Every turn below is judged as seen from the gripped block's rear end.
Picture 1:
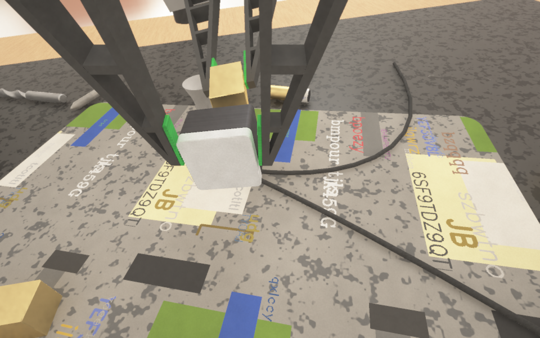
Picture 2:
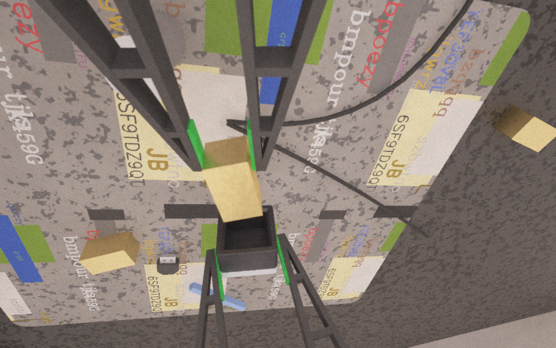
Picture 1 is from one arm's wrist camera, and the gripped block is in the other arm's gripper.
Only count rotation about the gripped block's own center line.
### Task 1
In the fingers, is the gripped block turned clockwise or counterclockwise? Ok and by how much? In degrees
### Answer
6° counterclockwise
